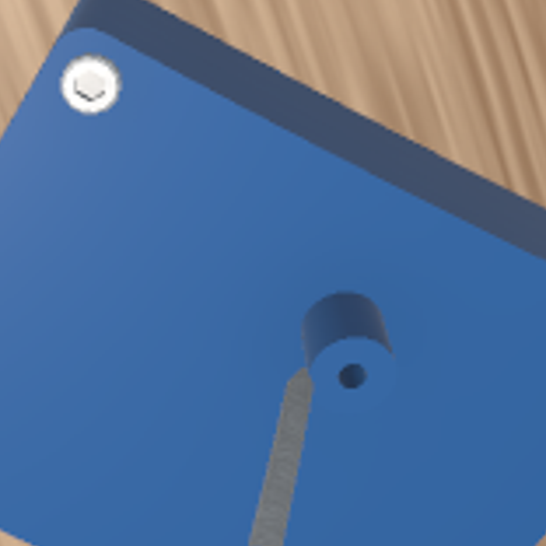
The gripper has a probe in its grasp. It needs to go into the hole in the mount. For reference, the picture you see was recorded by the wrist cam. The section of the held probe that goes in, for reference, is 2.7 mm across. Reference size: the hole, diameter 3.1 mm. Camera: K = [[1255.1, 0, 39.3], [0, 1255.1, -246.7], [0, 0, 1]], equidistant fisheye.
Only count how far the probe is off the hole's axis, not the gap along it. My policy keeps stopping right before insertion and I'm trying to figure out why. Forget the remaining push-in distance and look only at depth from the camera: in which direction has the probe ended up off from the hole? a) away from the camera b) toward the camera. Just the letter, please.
b

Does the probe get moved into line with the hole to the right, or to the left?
right

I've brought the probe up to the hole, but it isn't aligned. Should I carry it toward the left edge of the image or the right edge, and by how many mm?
The right edge, 4.9 mm

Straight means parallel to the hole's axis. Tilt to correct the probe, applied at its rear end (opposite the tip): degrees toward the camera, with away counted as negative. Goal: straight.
-2°

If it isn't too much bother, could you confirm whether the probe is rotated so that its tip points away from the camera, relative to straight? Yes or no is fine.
Yes

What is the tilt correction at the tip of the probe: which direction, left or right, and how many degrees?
Left, 8°

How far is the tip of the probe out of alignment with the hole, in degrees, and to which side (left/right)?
8 degrees, right
